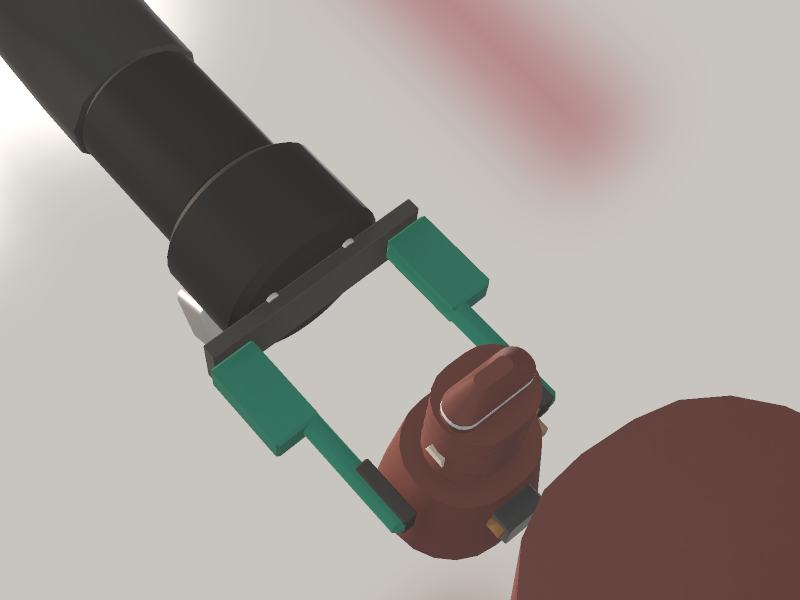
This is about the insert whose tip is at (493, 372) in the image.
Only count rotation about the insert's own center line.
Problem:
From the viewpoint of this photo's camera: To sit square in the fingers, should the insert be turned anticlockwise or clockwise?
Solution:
anticlockwise
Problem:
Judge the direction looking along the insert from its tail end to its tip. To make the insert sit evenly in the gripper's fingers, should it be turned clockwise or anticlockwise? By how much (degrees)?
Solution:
clockwise, 2 deg
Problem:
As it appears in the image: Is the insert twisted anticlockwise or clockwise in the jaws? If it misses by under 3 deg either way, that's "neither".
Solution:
neither
